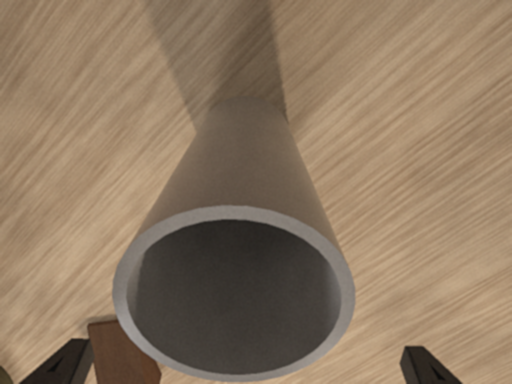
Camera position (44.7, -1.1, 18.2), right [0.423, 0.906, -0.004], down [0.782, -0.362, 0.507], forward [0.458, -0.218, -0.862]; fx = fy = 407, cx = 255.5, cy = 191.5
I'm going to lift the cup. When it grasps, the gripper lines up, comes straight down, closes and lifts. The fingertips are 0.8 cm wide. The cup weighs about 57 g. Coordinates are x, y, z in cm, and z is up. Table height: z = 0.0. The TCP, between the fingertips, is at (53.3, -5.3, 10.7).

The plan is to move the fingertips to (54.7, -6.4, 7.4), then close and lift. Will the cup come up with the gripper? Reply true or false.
false
